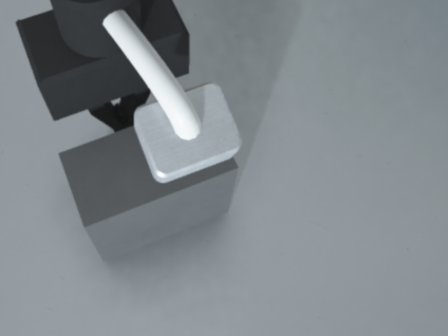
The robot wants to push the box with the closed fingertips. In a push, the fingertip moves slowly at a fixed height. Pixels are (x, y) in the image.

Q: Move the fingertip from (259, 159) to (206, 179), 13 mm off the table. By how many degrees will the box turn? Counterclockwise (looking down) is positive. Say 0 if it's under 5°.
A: 0
